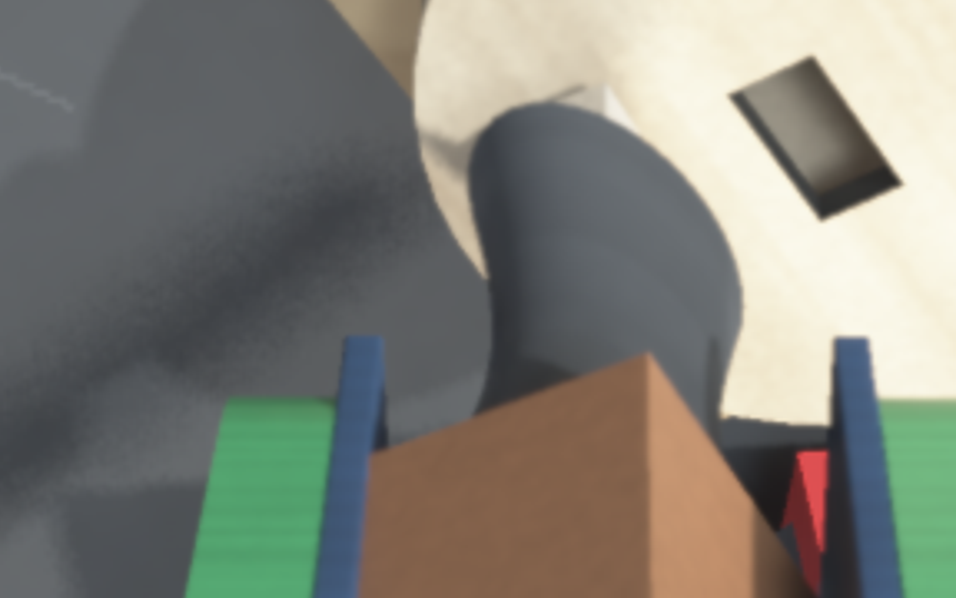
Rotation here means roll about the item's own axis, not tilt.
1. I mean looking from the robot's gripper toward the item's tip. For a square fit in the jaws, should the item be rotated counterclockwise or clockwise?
Clockwise
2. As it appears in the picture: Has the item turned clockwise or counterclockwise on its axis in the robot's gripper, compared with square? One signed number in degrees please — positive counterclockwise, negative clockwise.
+27
